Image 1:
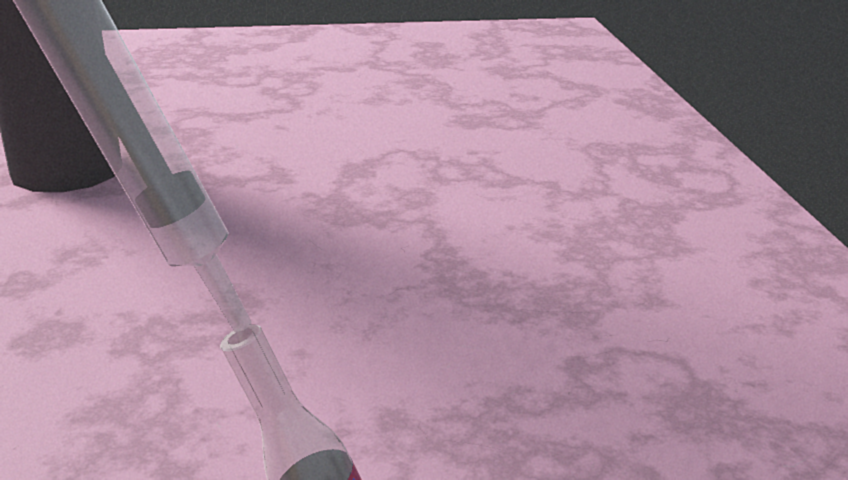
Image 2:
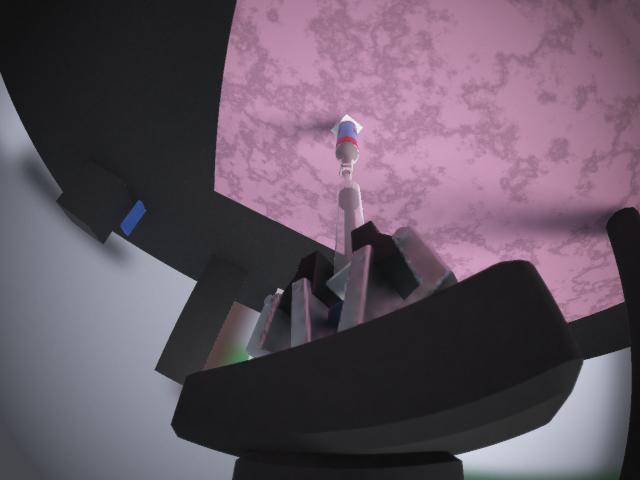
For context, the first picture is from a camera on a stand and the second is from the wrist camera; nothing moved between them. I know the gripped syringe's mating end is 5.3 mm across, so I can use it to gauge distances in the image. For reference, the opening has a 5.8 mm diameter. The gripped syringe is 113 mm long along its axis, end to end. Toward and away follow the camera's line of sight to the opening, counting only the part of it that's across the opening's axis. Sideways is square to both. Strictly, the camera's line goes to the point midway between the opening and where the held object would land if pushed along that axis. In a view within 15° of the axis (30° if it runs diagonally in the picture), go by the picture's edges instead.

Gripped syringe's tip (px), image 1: [242, 326]
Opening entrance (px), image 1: [240, 336]
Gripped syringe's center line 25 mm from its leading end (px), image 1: [187, 228]
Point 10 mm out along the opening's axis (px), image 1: [220, 297]
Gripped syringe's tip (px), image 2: [347, 176]
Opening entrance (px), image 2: [346, 173]
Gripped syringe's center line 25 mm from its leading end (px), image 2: [348, 193]
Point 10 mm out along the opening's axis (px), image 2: [345, 180]
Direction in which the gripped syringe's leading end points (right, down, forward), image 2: [0.07, -0.61, 0.79]
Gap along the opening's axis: 1.1 mm
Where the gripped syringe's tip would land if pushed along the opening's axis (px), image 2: [347, 175]
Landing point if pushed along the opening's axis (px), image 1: [244, 330]
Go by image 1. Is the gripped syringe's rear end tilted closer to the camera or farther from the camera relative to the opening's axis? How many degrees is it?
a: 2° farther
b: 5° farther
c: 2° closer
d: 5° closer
a
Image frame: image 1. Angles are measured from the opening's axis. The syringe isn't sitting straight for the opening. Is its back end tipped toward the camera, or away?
Away
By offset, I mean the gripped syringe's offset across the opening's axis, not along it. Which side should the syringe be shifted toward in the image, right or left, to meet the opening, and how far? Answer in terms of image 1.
Left, 1.4 mm
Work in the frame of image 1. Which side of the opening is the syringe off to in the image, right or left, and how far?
Right, 1.4 mm
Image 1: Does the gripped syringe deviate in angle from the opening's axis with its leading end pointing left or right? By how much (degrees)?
2° right
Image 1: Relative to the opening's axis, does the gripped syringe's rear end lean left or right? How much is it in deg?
2° left
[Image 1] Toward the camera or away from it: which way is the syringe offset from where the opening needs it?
Away
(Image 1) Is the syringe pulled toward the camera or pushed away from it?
pushed
